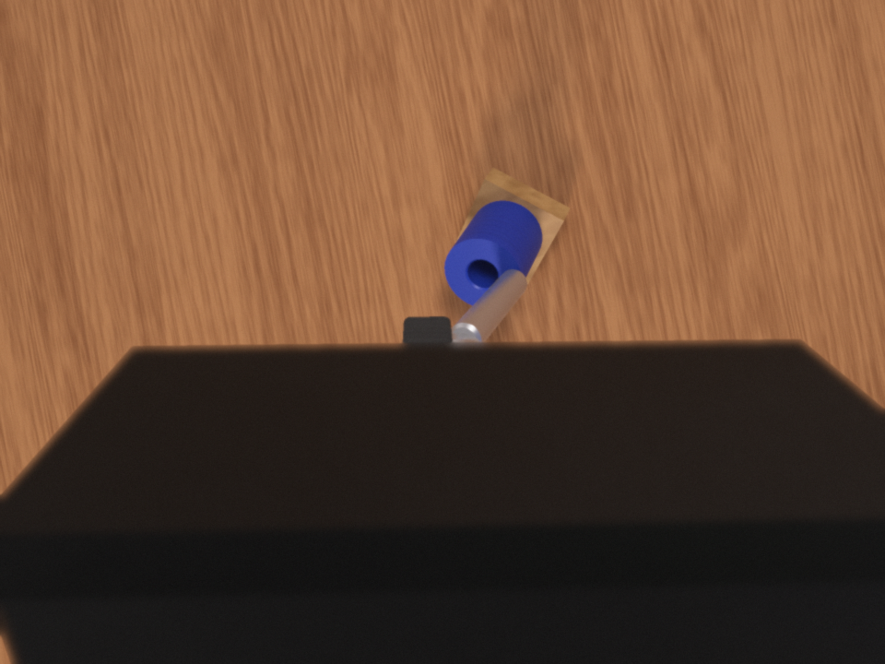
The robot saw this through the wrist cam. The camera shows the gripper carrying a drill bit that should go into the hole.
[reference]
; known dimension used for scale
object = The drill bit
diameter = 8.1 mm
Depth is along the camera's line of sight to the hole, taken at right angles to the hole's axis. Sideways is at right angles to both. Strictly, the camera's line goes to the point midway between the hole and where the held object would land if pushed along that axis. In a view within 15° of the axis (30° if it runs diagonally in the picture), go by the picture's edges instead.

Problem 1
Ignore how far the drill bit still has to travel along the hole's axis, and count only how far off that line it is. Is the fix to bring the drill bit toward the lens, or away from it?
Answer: Away from the lens, 4 mm.

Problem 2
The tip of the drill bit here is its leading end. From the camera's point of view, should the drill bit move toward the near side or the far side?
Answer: Toward the far side.

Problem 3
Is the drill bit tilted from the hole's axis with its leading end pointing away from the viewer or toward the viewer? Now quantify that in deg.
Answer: 10° away

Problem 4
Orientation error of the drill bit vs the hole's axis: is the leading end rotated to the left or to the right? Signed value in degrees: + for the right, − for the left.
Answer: 6

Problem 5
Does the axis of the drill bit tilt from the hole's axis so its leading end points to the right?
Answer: Yes
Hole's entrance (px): (482, 274)
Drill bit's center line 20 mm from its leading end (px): (493, 306)
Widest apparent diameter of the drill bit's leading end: 23 px
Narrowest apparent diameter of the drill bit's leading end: 21 px
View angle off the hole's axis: 35°

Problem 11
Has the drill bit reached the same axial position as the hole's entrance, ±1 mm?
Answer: Yes
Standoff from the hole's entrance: 1 mm
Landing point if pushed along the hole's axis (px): (514, 280)
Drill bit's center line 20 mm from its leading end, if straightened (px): (494, 319)
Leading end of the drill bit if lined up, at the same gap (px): (481, 276)
